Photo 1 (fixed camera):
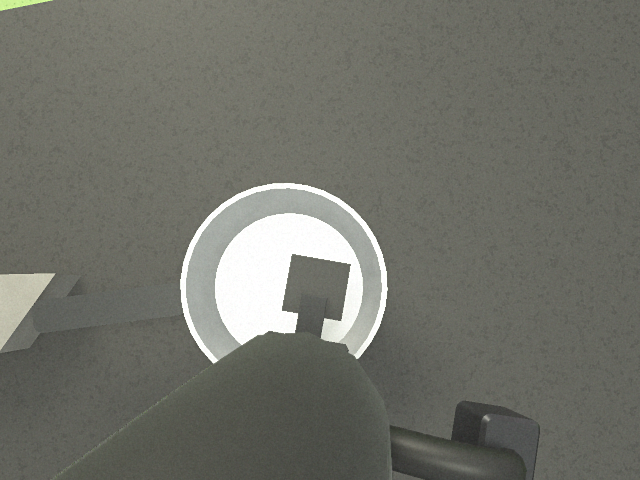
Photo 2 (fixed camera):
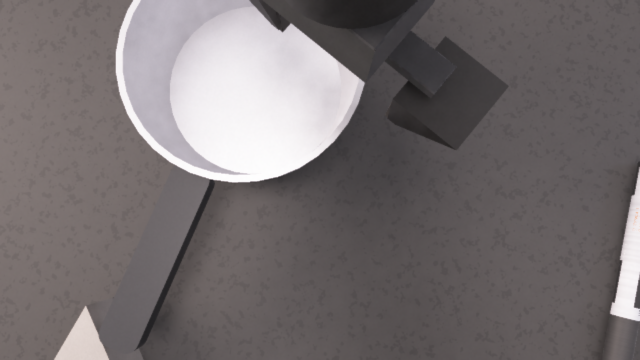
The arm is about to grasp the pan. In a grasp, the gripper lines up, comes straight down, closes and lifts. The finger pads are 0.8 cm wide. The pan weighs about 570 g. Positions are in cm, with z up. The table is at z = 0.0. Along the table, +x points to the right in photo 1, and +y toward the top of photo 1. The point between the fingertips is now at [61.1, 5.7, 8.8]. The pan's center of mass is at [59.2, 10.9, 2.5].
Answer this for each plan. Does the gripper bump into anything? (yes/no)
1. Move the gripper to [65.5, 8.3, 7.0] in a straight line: no
